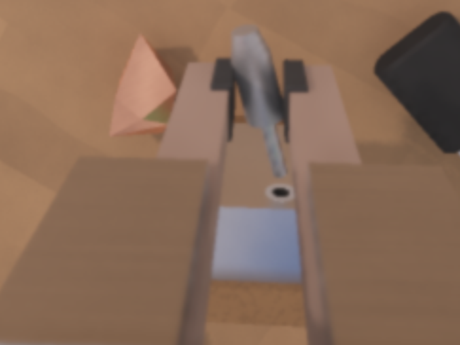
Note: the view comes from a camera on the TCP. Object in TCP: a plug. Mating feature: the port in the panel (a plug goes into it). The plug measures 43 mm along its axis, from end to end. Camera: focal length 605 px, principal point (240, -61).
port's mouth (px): (280, 192)
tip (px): (280, 174)
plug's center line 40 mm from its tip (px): (246, 40)
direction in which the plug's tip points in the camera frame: [0.23, 0.94, 0.24]
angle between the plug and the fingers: 84°
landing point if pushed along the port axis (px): (280, 185)
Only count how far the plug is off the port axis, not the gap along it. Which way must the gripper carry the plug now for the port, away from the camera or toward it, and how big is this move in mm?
Toward the camera, 3.2 mm.
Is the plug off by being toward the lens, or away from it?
Away from the lens, 3.2 mm.
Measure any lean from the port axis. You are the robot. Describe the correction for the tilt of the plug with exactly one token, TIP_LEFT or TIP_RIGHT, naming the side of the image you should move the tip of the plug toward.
TIP_LEFT
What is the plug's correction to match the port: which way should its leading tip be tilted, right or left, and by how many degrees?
Left, 13 degrees
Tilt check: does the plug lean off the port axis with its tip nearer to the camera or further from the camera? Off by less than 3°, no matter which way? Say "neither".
further
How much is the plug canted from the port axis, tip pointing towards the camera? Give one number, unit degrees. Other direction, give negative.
-7
